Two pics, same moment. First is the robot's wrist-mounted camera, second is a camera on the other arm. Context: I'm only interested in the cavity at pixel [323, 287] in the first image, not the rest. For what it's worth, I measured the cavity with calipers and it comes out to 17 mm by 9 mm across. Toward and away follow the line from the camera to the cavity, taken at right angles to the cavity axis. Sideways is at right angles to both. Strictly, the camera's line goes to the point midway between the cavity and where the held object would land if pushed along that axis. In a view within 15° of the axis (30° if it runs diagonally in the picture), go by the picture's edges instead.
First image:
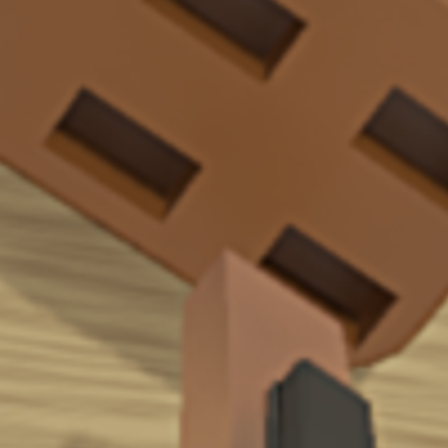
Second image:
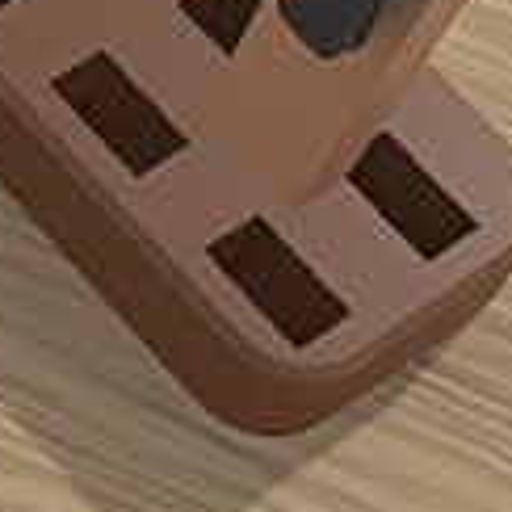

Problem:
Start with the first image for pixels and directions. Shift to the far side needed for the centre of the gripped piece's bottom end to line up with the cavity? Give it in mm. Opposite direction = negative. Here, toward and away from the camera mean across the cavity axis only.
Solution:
5.2

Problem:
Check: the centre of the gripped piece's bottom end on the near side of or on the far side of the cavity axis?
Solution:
near side

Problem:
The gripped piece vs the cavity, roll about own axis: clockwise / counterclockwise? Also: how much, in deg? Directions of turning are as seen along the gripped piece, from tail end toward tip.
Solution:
clockwise, 2°

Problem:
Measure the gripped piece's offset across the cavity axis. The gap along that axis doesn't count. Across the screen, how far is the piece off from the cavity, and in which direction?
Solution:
7.1 mm to the left

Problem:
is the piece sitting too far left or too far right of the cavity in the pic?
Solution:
too far left

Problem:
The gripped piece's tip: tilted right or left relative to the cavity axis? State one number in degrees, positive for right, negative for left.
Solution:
-3

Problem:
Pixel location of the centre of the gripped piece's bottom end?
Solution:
x=262, y=312

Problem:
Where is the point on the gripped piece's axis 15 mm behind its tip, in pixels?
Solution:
x=266, y=373

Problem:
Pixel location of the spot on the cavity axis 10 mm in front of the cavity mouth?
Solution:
x=324, y=322

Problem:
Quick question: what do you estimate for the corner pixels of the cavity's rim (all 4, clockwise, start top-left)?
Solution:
x=288, y=222, x=400, y=297, x=357, y=350, x=245, y=278

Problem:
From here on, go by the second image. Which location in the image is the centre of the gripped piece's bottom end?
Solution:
x=271, y=147

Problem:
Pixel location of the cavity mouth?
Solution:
x=277, y=281

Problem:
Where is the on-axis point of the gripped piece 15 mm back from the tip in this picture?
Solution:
x=315, y=75

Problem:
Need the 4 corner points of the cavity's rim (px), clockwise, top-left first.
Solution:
x=202, y=249, x=258, y=213, x=353, y=313, x=297, y=351

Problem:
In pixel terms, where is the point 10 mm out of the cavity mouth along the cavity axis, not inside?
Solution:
x=301, y=239

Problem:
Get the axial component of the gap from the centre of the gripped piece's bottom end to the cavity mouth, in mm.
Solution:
18.4 mm

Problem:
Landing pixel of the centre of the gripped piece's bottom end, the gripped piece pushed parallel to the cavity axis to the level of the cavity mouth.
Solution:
x=229, y=229

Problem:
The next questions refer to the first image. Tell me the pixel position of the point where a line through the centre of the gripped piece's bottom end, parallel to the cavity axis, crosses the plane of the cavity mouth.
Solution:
x=264, y=248
